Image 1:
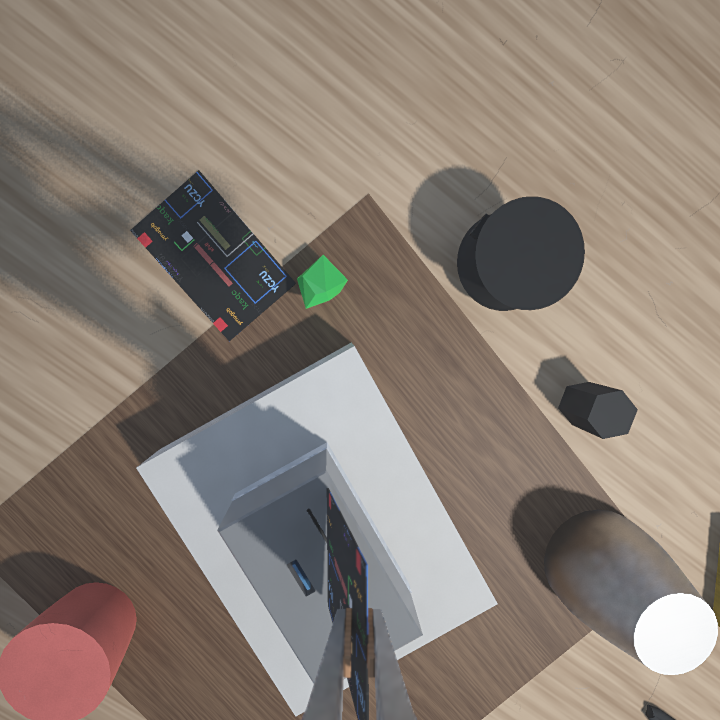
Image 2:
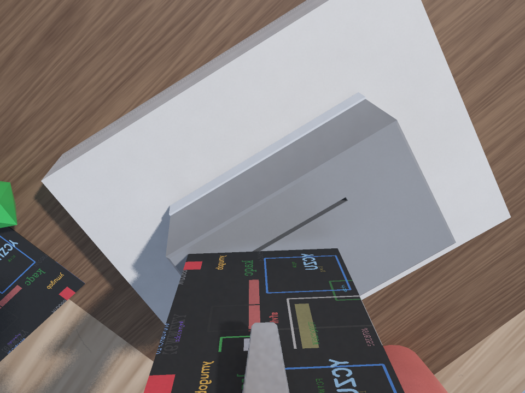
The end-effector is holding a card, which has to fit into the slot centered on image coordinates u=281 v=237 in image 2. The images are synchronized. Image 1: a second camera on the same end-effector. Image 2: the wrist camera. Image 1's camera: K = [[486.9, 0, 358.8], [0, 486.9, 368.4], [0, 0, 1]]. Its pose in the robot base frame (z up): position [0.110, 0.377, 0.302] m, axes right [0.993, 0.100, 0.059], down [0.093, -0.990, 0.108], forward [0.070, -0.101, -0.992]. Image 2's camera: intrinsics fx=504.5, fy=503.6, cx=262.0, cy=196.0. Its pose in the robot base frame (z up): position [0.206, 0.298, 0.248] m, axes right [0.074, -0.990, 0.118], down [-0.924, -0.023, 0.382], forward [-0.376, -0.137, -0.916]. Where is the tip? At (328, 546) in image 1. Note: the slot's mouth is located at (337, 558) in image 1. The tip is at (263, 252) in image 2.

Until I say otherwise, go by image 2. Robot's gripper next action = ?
Swing the card's rear end 3.3° to the right and 8.7° further from the camera, pivoting on its tip. Turn it 29.1° anticlockwise, as seen from its rear end. Shift the card 8 mm to the right and 2 mm nearer to the camera. Then push it straight in.
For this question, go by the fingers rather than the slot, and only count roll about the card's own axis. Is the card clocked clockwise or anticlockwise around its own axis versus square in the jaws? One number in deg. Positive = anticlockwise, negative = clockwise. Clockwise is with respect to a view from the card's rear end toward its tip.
0.5
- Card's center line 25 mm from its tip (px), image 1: (336, 569)
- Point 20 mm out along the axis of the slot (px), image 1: (337, 581)
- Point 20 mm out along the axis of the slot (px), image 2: (290, 264)
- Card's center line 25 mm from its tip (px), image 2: (265, 281)
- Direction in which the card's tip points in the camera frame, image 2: [-0.02, -0.26, 0.97]
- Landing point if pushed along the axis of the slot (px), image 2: (262, 248)
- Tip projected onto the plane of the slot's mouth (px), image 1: (328, 543)
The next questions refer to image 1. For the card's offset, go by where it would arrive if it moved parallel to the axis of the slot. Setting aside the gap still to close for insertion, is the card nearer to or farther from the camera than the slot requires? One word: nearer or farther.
nearer
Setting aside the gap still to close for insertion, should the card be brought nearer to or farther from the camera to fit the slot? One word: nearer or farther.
farther
